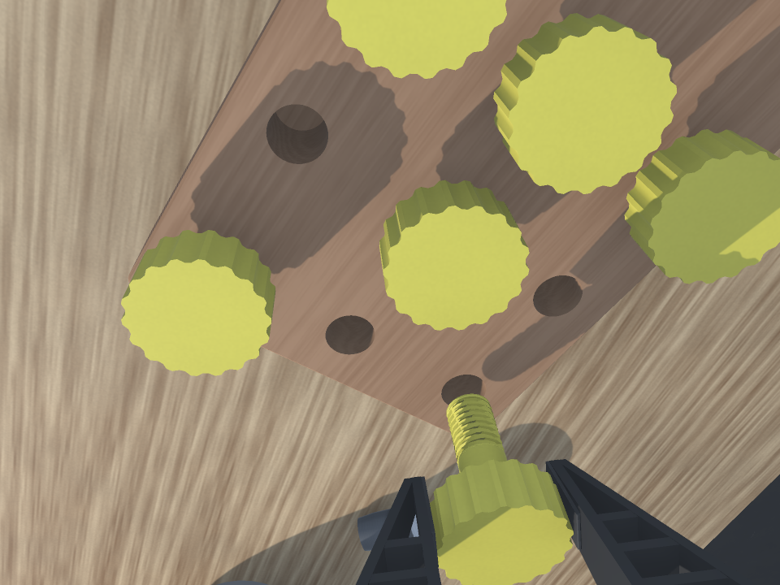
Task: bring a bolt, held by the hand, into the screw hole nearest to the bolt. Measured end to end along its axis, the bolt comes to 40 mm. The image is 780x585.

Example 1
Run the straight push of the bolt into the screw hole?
Yes. It's lined up and straight, so slide it straight in.
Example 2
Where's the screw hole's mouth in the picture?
(463, 391)
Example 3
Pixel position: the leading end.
(468, 409)
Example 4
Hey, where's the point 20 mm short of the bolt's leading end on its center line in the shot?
(484, 470)
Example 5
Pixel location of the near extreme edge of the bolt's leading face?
(464, 393)
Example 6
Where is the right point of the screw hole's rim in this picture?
(485, 386)
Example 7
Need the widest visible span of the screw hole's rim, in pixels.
45 px
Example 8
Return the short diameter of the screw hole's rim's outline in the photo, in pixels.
32 px
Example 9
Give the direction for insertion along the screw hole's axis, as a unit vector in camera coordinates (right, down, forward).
[-0.08, -0.56, 0.83]
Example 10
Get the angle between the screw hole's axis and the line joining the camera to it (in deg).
45°
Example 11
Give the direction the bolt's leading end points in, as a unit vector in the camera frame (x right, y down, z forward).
[-0.08, -0.56, 0.83]
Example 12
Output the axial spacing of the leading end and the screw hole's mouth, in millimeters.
7 mm
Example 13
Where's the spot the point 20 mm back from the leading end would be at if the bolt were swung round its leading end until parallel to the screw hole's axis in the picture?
(484, 470)
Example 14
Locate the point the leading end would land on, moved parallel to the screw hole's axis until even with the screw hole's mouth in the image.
(463, 391)
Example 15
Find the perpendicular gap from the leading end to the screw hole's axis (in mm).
0 mm
